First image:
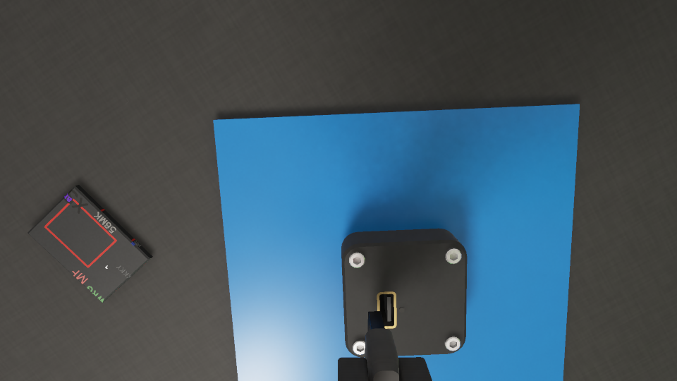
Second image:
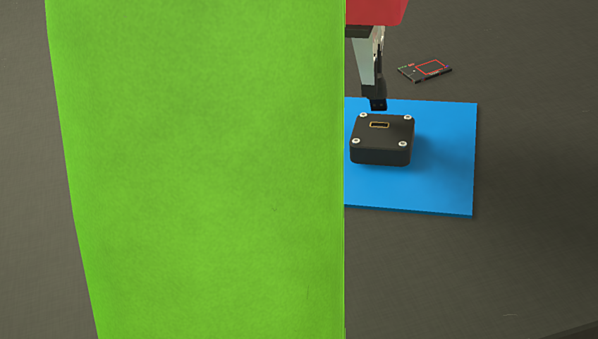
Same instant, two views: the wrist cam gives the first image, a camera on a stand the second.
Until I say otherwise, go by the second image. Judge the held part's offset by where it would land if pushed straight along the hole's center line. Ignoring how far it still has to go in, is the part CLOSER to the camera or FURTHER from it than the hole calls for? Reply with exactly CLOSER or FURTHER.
FURTHER
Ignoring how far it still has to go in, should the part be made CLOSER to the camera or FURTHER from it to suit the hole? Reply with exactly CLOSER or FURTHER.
CLOSER
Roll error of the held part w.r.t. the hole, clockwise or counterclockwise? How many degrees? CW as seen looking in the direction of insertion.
clockwise, 2 degrees
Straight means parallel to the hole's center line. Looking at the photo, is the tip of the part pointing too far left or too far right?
It's pointing too far right.
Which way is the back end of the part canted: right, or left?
It's canted left.
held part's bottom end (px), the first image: [374, 325]
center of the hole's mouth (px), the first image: [386, 310]
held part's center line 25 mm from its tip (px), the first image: [383, 377]
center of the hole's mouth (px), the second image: [379, 124]
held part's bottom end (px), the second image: [379, 109]
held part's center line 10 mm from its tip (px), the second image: [377, 98]
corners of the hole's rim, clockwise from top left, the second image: [371, 122], [388, 123], [387, 127], [370, 126]
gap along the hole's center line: 9.9 mm
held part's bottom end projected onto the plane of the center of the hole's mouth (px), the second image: [379, 120]
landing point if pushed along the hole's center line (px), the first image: [371, 312]
